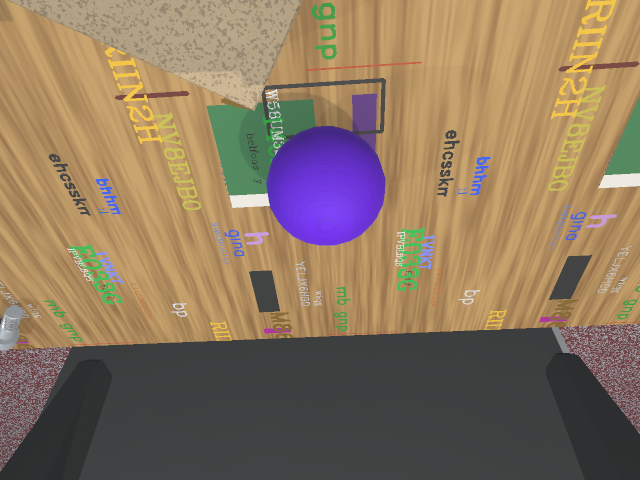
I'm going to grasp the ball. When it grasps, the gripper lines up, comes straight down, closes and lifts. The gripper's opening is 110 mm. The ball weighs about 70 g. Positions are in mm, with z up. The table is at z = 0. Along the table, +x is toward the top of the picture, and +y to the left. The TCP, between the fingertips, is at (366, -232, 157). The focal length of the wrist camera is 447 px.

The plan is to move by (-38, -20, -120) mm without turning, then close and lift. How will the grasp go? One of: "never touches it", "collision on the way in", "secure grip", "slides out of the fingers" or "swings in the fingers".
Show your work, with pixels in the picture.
Open fingertips: (254, 194) and (473, 190)
Their height above the table: 37 mm
Way in: clear.
The fingers overlap it by 23 mm from their tips.
Width at the pads: 58 mm
Once gripped, the pads press on it about 10° from head-on.
Weight: about 70 g
Center of mass: (326, 186), 2 mm horizontally from the middle of where it's gripped
The pads can hold that.
Answer: secure grip

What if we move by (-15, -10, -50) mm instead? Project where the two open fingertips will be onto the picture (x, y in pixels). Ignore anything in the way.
(198, 263) and (509, 258)

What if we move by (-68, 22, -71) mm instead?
(160, 309) and (394, 306)

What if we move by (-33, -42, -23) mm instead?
(285, 358) and (612, 354)
